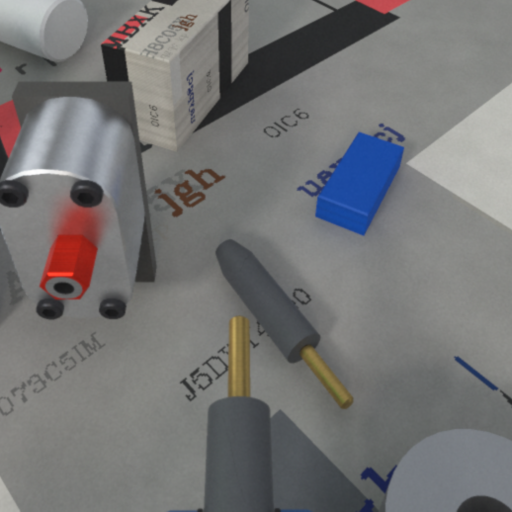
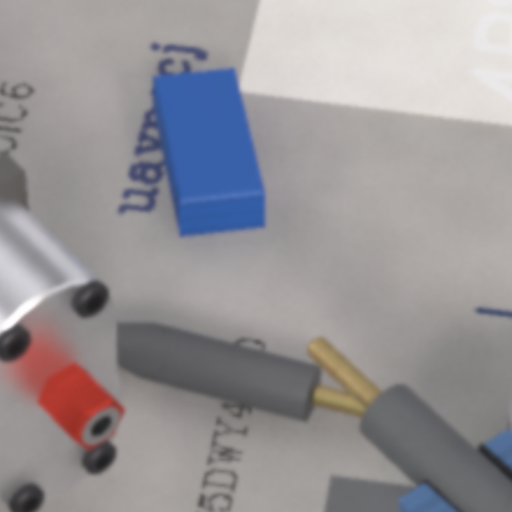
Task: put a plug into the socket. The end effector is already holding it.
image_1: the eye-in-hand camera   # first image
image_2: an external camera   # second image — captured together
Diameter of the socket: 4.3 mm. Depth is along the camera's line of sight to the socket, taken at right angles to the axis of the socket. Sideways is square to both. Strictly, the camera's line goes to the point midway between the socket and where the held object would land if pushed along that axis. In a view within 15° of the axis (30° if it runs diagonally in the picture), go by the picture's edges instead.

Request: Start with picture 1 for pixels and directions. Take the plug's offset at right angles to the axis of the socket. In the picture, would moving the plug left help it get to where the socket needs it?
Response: Yes
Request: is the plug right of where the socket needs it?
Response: yes
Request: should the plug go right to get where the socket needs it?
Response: no
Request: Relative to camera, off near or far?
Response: Near
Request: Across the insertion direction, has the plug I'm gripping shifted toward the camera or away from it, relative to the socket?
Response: It has shifted toward the camera.
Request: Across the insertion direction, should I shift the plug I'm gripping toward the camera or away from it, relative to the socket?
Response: I should shift it away from the camera.
